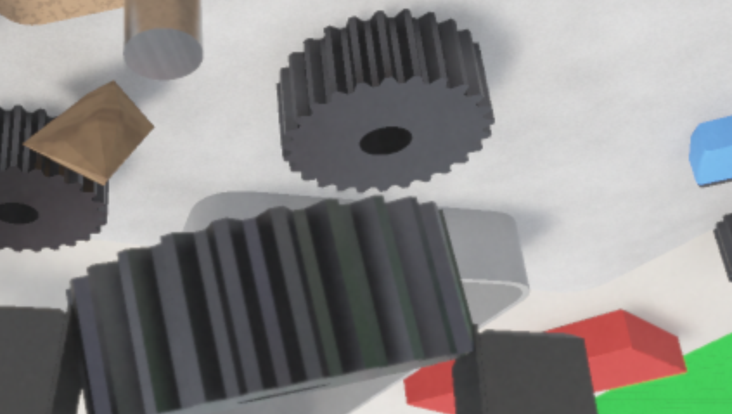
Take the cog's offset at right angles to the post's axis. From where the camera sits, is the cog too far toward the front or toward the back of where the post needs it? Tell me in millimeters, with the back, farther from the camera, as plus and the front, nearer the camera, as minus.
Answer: +2.4 mm
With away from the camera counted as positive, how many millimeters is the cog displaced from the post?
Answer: 2.4 mm
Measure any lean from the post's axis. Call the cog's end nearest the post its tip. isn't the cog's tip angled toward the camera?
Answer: yes
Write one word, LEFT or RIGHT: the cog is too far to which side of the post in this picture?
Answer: RIGHT
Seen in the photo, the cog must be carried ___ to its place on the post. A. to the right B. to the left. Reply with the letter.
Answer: B
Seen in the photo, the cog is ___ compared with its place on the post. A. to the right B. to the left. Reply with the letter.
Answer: A
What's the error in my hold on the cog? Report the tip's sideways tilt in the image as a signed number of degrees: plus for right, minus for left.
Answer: -9°
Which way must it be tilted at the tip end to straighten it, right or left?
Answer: right
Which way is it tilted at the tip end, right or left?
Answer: left
